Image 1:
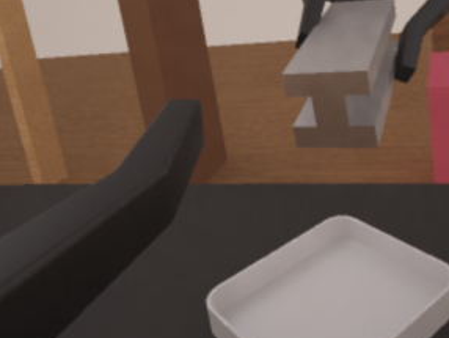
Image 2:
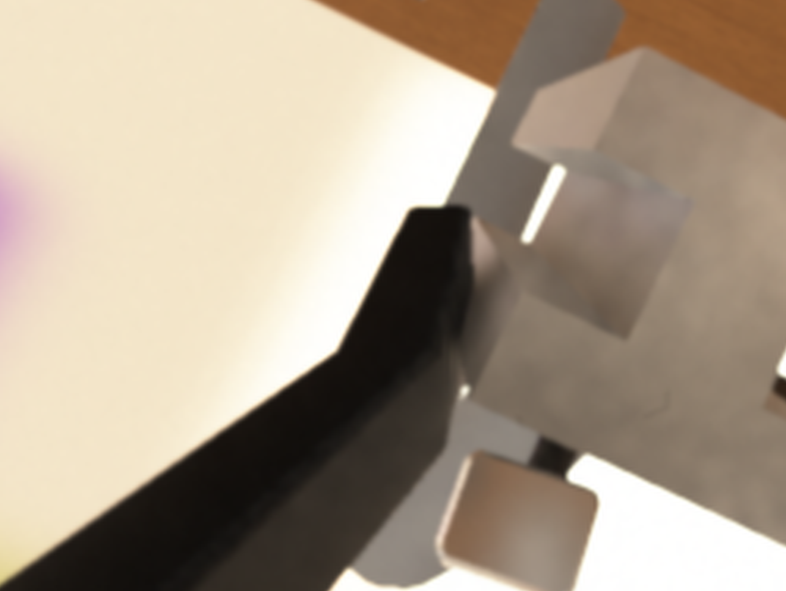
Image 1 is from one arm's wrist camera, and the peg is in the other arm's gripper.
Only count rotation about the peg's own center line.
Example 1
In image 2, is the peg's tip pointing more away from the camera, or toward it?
Away
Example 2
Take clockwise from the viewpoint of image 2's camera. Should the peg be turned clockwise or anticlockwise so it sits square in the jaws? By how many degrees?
Anticlockwise, 27 deg
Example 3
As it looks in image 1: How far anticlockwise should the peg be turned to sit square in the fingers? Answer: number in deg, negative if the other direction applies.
-27
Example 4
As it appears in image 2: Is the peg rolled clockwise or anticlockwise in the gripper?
Clockwise
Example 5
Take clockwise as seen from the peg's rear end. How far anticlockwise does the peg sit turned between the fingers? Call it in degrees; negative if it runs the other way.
-27
